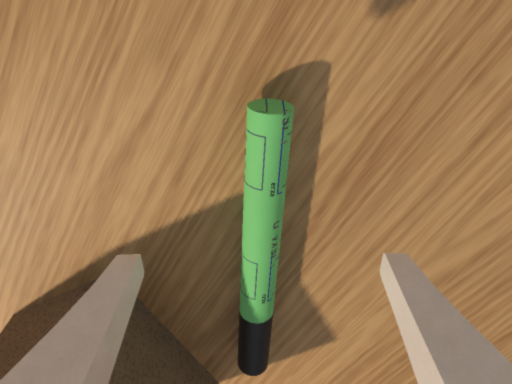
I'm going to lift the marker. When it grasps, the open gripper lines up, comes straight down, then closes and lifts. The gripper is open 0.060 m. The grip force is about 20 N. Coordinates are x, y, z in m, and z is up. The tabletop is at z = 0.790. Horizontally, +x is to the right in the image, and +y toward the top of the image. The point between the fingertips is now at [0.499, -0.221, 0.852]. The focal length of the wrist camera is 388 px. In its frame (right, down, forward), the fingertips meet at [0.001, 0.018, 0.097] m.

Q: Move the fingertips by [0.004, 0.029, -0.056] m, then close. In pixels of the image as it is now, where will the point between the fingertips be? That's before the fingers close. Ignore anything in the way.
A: [273, 83]

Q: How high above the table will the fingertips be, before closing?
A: 0.006 m

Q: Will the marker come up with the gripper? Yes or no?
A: No
